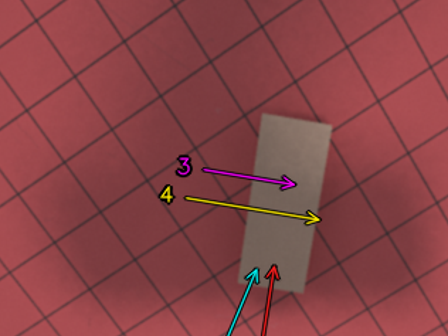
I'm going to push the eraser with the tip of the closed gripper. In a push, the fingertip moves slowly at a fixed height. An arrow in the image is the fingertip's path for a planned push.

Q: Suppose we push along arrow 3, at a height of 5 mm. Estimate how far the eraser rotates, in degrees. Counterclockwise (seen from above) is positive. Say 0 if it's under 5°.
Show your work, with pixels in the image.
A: The push goes from [203, 169] to [294, 184].
In the image, it goes mostly right.
The center of mass is at [284, 204].
The push's line passes above the center of mass.
Pushing right, above the center of mass, turns it clockwise.
Answer: -42
